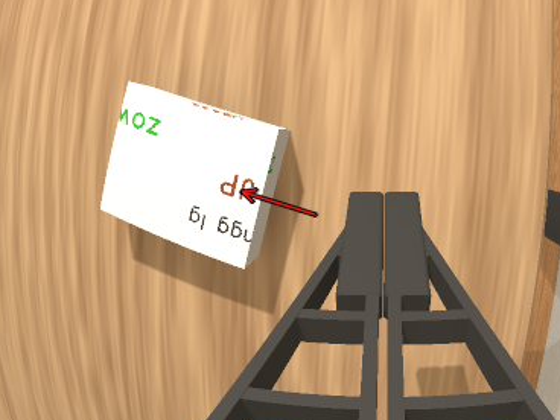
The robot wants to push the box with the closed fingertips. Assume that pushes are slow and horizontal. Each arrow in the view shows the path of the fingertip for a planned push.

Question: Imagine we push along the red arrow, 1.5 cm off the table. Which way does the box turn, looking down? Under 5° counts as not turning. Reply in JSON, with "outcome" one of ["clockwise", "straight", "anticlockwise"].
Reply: {"outcome": "straight"}
